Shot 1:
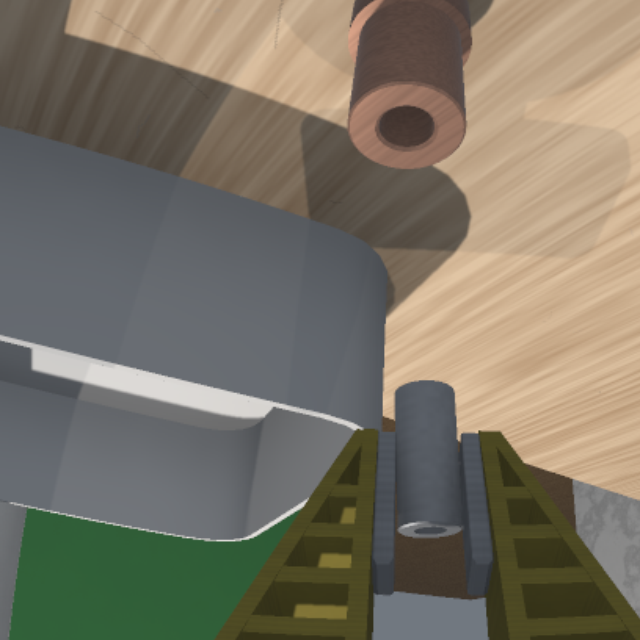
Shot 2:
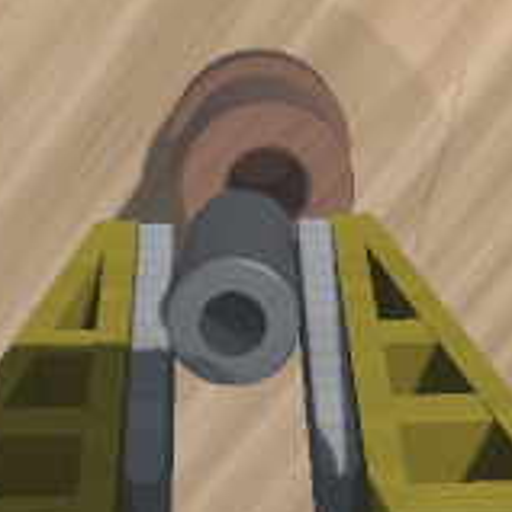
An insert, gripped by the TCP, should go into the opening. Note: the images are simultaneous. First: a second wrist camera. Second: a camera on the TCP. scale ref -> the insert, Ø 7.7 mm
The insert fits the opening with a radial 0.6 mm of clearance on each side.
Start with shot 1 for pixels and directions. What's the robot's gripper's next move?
Tilt the insert's tail end 2° left, pivoting on its tip. Move the insert 3.0 mm left and 5.9 mm closer to the camera. Then guide it straight in.
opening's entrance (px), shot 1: x=406, y=129
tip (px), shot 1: x=424, y=393
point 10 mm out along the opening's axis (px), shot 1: x=405, y=172
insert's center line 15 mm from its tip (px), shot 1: x=429, y=507
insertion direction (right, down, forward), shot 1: [-0.01, -0.91, 0.42]
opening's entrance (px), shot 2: x=267, y=190
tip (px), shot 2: x=241, y=242
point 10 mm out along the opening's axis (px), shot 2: x=270, y=212
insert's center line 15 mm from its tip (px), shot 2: x=234, y=308
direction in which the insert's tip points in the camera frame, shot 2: [0.02, -0.20, 0.98]
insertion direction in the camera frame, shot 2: [-0.02, -0.20, 0.98]
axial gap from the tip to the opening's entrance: 43.4 mm
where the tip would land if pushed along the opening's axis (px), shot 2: x=235, y=137
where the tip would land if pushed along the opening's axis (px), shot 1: x=425, y=156
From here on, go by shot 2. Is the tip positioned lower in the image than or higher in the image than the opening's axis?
higher
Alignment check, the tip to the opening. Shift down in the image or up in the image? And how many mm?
down, 5.8 mm
